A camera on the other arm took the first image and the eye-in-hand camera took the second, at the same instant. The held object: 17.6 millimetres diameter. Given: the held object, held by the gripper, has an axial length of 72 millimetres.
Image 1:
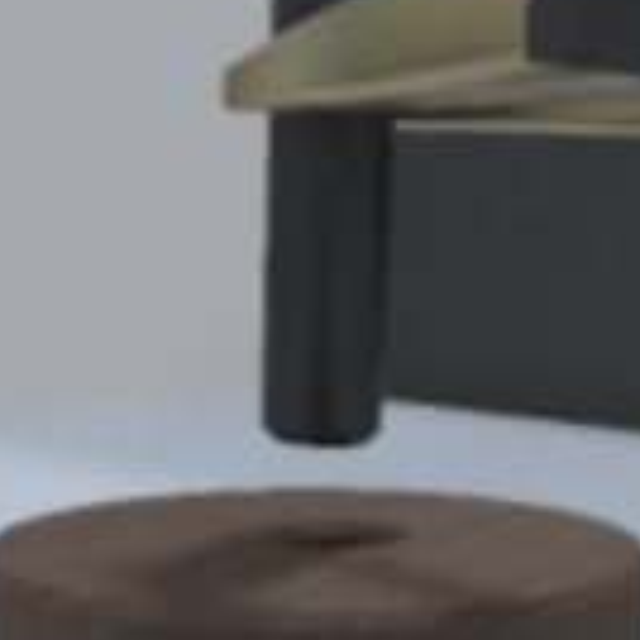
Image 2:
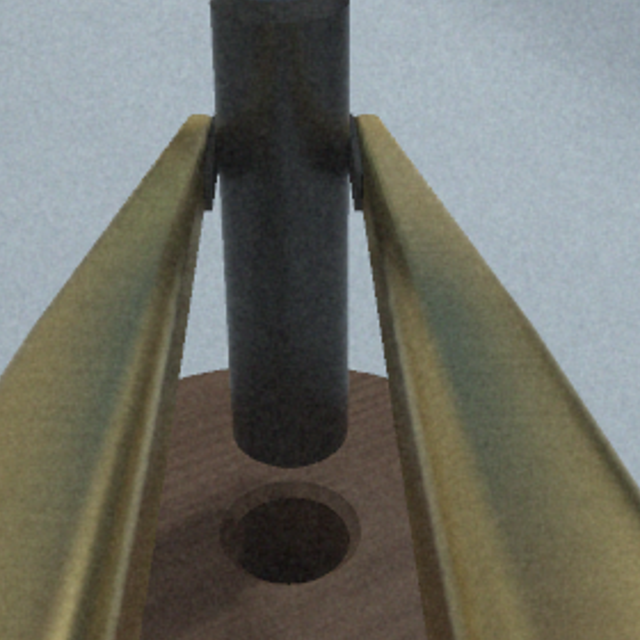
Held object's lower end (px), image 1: x=320, y=440
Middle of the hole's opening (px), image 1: x=336, y=533
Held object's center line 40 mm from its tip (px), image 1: x=330, y=157
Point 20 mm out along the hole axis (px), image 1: x=337, y=393
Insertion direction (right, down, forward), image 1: [-0.03, 0.98, 0.19]
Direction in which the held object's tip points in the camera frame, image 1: [-0.06, 0.98, 0.20]
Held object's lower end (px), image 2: x=290, y=437
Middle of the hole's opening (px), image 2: x=290, y=529
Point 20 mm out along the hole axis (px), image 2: x=285, y=422
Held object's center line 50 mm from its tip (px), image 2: x=283, y=141
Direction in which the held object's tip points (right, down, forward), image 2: [0.02, 0.91, 0.42]
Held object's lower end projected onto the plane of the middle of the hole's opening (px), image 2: x=293, y=502
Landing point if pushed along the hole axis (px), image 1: x=320, y=526
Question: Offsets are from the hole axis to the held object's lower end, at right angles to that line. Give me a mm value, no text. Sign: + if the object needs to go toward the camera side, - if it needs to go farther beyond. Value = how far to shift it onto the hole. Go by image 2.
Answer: 6
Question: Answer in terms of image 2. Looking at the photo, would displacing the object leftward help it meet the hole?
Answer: Yes
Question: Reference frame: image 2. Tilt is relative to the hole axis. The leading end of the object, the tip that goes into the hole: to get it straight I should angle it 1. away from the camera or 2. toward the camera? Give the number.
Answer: 2
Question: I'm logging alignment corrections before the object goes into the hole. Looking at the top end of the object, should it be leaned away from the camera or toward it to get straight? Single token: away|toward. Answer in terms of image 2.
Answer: away
